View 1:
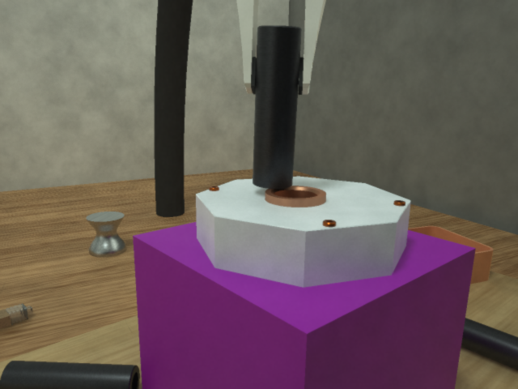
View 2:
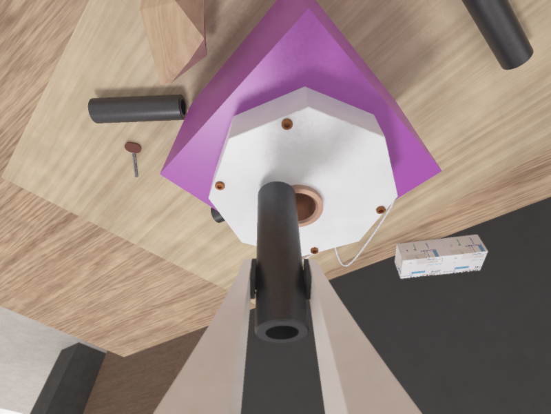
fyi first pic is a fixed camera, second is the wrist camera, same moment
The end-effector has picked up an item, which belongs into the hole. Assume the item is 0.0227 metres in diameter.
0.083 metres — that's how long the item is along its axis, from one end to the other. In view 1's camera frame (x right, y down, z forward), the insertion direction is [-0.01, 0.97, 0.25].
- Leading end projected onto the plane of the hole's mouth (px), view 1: [272, 186]
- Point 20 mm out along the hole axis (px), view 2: [299, 232]
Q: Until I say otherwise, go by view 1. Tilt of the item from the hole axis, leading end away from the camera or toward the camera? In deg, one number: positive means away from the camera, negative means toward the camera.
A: 3.3
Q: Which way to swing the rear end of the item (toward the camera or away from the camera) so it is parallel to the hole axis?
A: Away
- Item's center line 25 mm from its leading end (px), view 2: [277, 227]
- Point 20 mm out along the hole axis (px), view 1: [296, 155]
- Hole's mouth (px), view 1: [295, 192]
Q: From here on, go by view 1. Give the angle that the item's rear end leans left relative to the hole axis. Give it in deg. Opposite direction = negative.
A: -1.3
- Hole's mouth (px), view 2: [297, 209]
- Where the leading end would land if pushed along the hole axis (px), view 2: [276, 193]
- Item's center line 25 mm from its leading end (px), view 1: [274, 139]
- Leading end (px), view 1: [272, 183]
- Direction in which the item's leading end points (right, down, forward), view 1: [-0.03, 0.95, 0.31]
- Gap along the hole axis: 1.7 mm
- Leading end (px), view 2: [276, 195]
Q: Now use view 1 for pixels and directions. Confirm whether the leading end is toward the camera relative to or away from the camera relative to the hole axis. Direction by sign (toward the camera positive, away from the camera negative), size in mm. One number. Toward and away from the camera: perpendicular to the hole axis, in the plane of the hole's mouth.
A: -12.9
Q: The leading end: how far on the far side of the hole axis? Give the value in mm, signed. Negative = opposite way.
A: 12.9
